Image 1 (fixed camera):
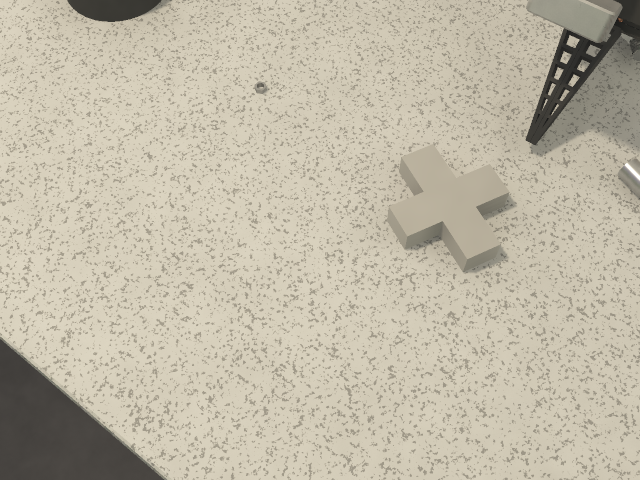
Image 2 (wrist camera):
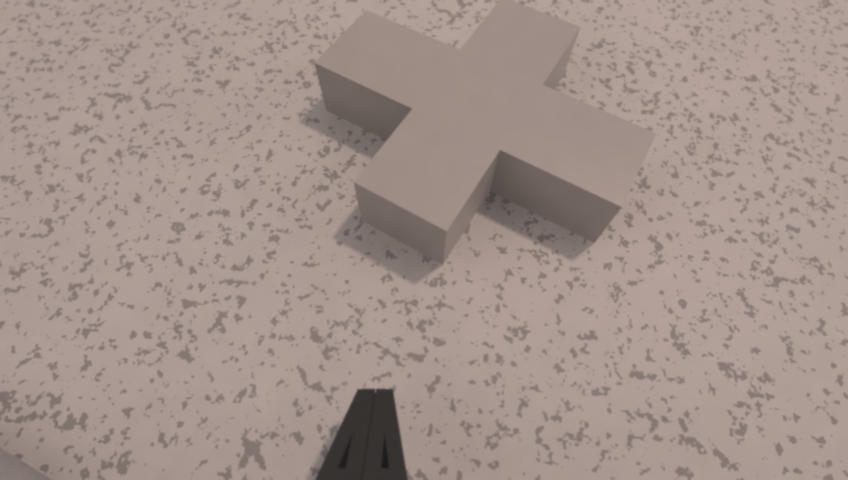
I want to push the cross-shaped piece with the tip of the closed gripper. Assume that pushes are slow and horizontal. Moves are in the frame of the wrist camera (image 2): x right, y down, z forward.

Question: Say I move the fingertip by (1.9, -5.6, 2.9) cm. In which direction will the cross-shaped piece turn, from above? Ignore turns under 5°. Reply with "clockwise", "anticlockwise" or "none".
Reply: none

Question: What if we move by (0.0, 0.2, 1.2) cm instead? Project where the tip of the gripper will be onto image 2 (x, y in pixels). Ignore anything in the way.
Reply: (380, 400)
